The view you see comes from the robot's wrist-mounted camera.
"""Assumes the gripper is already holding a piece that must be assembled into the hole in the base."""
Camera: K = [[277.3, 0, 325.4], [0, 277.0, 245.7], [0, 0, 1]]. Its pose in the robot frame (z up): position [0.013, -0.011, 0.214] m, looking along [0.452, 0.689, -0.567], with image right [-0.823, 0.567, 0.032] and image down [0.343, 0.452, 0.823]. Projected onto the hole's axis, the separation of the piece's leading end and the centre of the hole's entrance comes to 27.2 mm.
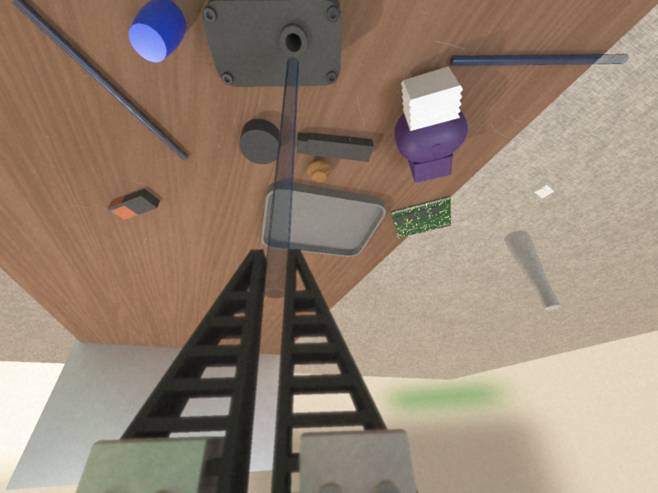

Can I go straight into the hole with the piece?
Yes. It's lined up and straight, so guide it straight in.
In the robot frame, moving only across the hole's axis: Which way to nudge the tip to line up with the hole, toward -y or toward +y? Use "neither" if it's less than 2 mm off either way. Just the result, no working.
neither
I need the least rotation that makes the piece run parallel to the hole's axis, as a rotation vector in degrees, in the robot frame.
[0, 0, 0]
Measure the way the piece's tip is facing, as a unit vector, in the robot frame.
[0.00, 0.00, -1.00]
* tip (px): (293, 63)
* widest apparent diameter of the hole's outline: 19 px
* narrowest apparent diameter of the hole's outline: 16 px
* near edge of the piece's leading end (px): (293, 57)
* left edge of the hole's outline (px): (285, 41)
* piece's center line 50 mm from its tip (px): (288, 120)
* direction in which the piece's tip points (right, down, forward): [-0.03, -0.82, 0.57]
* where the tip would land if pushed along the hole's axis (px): (294, 41)
